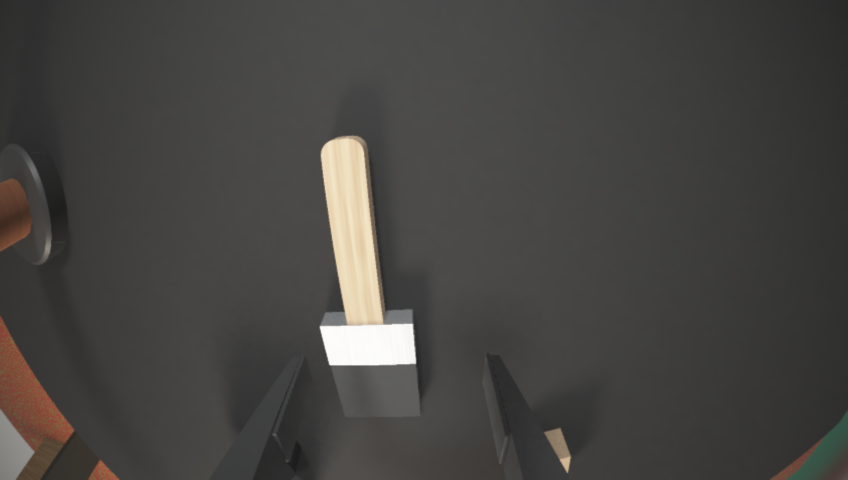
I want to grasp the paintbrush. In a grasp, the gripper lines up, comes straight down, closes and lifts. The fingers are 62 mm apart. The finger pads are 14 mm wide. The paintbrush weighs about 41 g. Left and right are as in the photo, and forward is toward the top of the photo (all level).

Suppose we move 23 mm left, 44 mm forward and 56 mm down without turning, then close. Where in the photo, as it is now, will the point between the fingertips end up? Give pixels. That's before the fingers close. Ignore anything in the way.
[347, 203]

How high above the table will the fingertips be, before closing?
7 mm

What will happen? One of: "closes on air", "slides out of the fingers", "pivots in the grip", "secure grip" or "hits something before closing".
secure grip

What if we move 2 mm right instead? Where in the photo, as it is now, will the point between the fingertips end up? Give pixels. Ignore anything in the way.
[399, 371]

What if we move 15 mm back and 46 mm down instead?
[401, 328]

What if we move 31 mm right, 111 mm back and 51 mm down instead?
[454, 439]

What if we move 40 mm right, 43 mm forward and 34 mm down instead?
[501, 219]

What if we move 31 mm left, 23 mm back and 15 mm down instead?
[327, 385]

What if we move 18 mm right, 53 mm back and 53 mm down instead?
[436, 375]

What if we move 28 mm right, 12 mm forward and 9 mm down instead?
[473, 328]

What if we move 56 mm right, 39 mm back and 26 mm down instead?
[517, 388]
